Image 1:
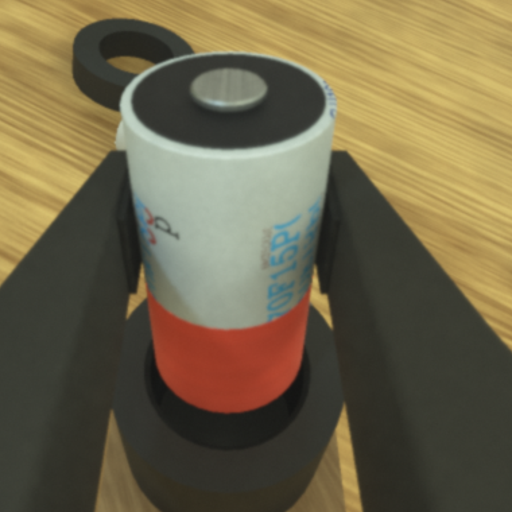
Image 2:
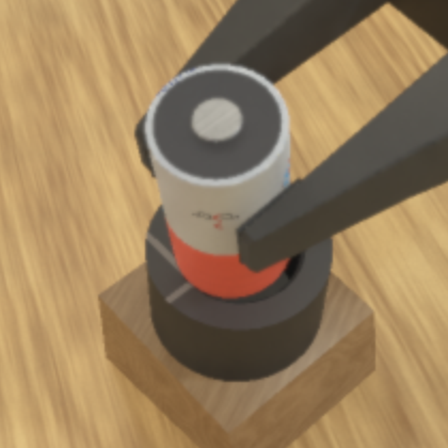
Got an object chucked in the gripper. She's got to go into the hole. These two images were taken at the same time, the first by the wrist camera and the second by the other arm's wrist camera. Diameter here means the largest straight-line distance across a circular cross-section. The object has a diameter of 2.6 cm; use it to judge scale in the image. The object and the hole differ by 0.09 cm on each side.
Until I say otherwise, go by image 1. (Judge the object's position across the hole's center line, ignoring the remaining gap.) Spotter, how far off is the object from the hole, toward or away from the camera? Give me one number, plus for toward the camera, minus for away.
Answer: -2.1 mm
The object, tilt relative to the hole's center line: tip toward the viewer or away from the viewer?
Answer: toward
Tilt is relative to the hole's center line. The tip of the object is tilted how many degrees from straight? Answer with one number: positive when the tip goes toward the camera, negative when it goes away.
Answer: +7°
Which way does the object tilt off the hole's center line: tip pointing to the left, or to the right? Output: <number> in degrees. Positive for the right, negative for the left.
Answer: +2
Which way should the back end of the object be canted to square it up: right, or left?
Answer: It should be canted right.
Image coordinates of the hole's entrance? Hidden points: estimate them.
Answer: [227, 364]
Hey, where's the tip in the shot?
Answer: [228, 346]
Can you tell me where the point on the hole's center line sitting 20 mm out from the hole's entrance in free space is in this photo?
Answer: [231, 303]
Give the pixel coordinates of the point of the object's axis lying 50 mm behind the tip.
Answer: [228, 94]
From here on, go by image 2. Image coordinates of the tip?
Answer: [232, 244]
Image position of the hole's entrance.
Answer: [239, 245]
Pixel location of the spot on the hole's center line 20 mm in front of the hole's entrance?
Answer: [242, 194]
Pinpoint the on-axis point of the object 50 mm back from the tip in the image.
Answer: [217, 122]
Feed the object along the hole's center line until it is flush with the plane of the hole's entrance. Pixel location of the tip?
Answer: [232, 250]
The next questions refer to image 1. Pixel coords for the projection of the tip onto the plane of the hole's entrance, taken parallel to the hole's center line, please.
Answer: [228, 353]
